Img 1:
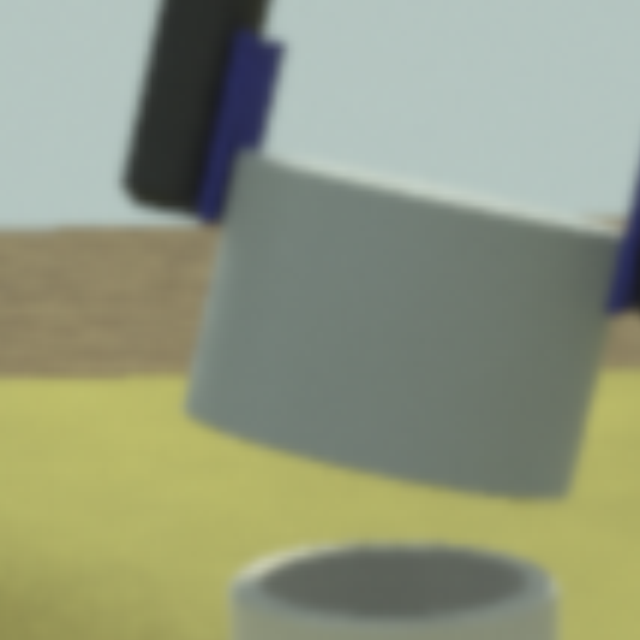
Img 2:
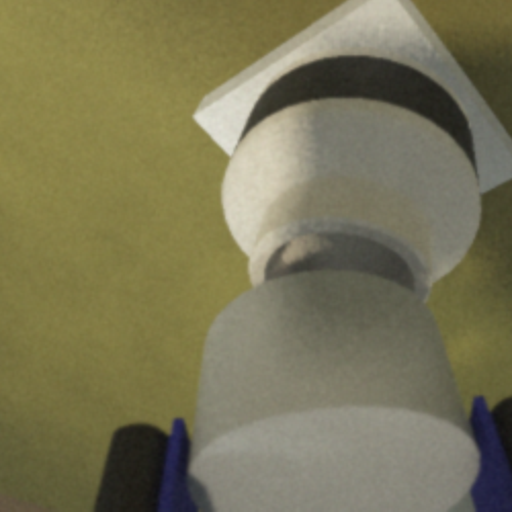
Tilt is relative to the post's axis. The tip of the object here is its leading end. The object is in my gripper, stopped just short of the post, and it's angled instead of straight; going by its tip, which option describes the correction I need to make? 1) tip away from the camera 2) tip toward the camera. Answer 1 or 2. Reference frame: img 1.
1
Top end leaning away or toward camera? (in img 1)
away
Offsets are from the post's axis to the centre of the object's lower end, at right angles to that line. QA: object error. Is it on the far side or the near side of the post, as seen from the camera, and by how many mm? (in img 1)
Near side, 2.9 mm
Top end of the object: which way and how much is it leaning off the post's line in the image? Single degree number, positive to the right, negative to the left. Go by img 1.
13°
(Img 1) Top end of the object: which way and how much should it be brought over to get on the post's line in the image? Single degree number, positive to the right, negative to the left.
-13°
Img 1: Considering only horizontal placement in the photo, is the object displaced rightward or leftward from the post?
It's displaced leftward.
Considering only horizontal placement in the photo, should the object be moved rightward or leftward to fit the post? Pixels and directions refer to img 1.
It should be moved rightward.
